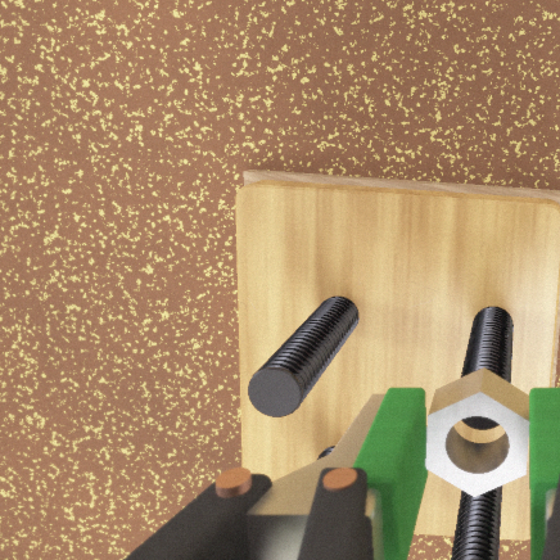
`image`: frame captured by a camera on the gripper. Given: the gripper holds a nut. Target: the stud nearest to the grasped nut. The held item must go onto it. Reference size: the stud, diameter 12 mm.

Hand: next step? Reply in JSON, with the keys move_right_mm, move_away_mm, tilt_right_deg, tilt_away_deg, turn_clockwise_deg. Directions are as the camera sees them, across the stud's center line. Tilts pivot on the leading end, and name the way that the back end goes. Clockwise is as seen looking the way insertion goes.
{"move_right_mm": 0.0, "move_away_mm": 0.0, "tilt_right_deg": 0, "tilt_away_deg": 0, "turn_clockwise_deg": 0}
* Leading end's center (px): (481, 416)
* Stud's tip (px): (482, 406)
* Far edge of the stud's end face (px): (479, 430)
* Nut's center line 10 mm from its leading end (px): (477, 444)
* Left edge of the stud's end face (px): (455, 403)
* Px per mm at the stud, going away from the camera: 4.3
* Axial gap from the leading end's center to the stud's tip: 0.0038 m
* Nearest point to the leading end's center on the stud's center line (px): (481, 416)
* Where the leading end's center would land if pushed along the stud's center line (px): (482, 406)
